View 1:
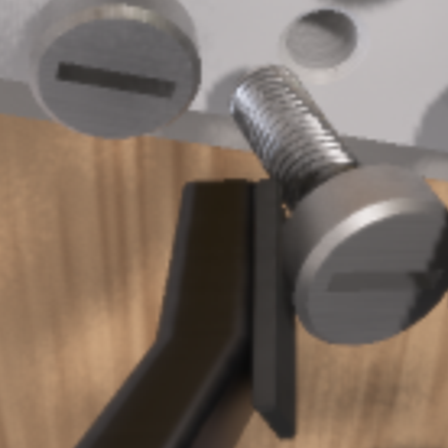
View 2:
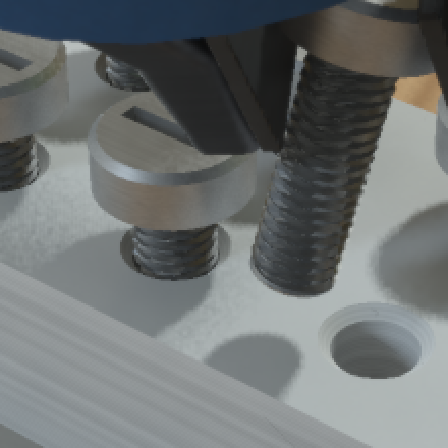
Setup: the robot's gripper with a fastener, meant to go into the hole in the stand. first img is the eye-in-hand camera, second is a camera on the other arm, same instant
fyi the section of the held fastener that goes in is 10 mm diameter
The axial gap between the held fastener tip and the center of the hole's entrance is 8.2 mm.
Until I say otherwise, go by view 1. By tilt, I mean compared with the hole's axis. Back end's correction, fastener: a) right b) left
b

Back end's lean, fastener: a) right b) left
a

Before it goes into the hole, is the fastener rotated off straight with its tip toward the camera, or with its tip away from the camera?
It's rotated with its tip away from the camera.

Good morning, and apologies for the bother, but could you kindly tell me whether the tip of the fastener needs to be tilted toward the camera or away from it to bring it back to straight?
Toward
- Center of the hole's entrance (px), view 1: (324, 46)
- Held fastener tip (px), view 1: (264, 95)
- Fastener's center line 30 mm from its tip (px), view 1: (354, 232)
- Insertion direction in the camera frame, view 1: [-0.24, -0.62, 0.75]
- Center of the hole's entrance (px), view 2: (376, 339)
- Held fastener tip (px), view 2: (292, 272)
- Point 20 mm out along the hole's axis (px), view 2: (383, 192)
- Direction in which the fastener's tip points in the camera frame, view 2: [-0.23, 0.80, 0.56]
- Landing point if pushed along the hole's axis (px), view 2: (291, 329)
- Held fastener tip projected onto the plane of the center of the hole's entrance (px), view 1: (256, 59)
